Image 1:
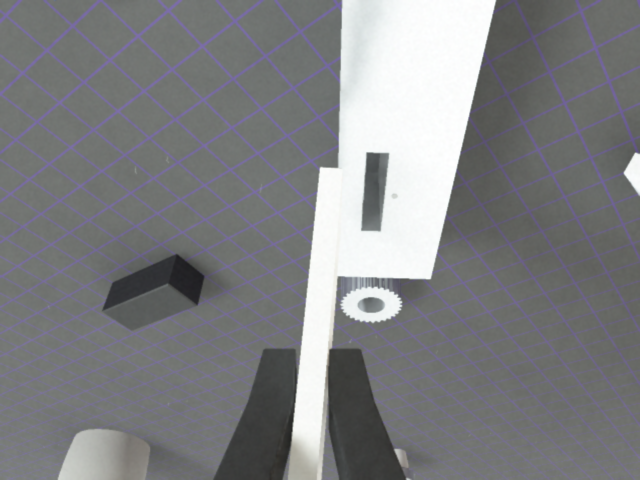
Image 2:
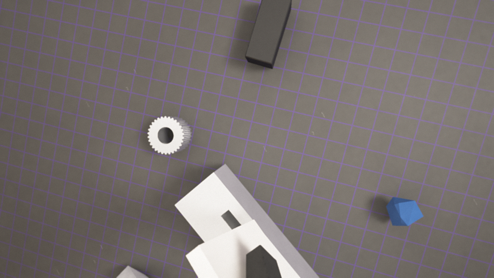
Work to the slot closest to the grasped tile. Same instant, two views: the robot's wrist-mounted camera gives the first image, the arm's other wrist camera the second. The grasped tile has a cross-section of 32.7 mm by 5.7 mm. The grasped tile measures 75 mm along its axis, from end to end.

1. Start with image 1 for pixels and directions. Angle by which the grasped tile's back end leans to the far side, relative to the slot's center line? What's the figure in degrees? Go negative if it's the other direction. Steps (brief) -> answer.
If it were straight, the grasped tile would be seen about 44° from end-on
It's seen about 60° from end-on
Its back end leans 60 - 44 = 16° to the far side, so its tip points to the near side
Final answer: 16

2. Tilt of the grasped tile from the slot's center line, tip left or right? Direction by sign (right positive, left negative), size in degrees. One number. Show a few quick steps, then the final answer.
Tip at (331,200)
50 mm back along its center line: (315,378)
If it were straight, that would be at (325,357)
The difference has a component of 12.3 px left
At about 4.32 px/mm, that's 12.3 / 4.32 = 2.8 mm
Its back end leans asin(2.8 / 50) = 3° that way, so its tip points right
Final answer: 3

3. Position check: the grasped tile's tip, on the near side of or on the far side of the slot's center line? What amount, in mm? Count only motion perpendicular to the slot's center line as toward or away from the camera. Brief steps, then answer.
Image 1: tip at (331,200), slot at (374,195)
Image 2: tip at (267,246), slot at (241,233)
Let g be the gap along the axis, d the offset away from image 1's camera, and s the offset to the right in image 1
s ≈ -12.6 mm
In image 1 it looks 0.9 mm out along the axis: 0.69 g + 0.73 d + 0.04 s = 0.9
In image 2 it looks 16.5 mm across the axis (right is positive): -0.88 d - 0.47 s = 16.5
Solving: g = 14.8 mm, d = -12.0 mm
Final answer: 12.0 mm to the near side

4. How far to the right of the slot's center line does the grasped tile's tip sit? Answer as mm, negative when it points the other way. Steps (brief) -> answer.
Tip at (331,200), slot at (374,195)
Gap along the axis ≈ 14.8 mm
Pushed straight in, it lands at (333,165)
Its miss has a component of 41.0 px left
Scale that way ≈ 3.26 px/mm
Offset = 41.0 / 3.26 = 12.6 mm
Final answer: -12.6
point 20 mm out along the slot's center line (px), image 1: (375,242)
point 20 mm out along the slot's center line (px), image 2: (235,247)
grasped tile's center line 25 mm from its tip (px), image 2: (257,256)
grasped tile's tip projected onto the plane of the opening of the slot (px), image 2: (268,235)

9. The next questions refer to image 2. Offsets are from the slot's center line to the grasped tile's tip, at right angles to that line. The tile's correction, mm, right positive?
-17.0 mm

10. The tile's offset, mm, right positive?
17.0 mm
